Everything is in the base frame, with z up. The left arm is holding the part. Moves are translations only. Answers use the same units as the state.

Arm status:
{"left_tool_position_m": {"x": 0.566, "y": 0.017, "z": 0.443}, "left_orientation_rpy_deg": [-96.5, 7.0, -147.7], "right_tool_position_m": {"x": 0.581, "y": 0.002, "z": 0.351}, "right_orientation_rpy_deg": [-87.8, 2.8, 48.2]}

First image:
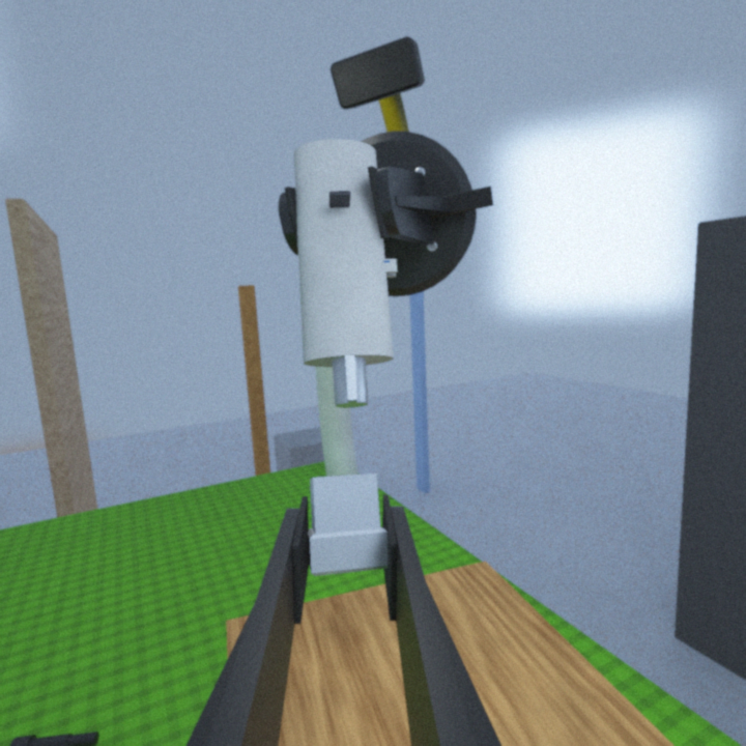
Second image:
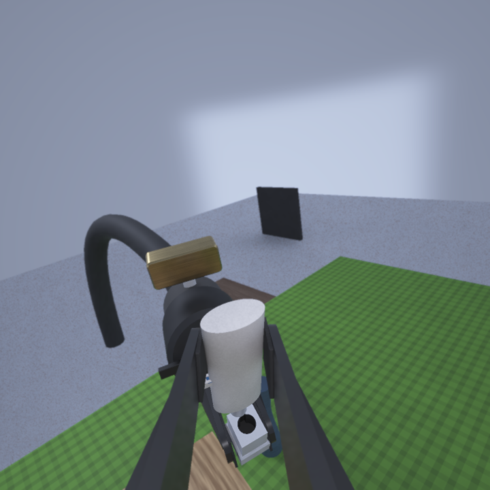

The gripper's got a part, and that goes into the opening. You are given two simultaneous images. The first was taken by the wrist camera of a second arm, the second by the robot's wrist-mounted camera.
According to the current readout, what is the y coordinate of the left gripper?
0.017 m
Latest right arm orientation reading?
[-87.8, 2.8, 48.2]
